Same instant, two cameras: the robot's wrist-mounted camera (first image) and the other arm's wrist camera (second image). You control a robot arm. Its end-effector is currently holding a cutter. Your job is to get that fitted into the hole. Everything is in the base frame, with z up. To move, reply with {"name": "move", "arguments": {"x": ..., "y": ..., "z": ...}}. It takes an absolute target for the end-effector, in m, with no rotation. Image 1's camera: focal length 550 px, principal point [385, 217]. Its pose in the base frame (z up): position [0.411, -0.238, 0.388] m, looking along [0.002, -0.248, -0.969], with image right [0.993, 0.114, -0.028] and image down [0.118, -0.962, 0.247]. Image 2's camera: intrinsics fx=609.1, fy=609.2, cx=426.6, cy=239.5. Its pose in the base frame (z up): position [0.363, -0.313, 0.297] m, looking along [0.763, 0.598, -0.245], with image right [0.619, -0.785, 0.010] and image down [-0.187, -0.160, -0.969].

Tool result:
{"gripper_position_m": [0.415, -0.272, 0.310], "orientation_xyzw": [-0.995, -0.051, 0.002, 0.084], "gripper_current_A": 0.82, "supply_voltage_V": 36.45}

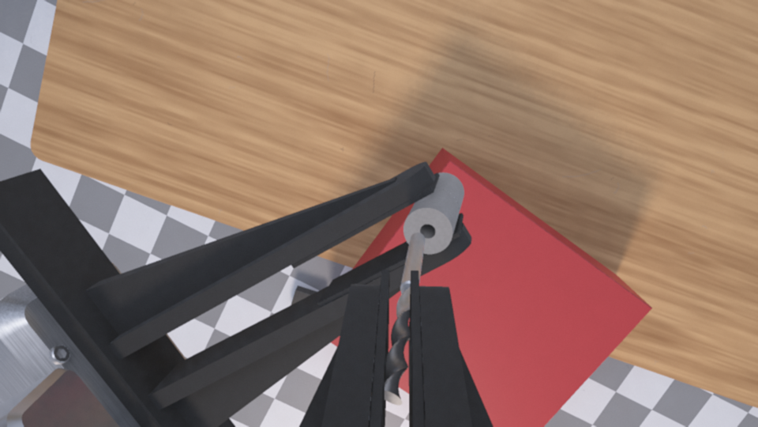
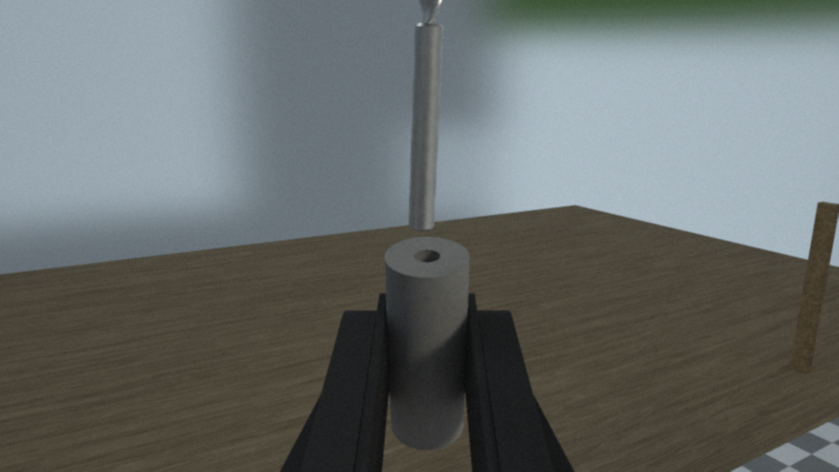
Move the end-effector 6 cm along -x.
{"name": "move", "arguments": {"x": 0.355, "y": -0.272, "z": 0.310}}

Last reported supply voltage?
36.45 V
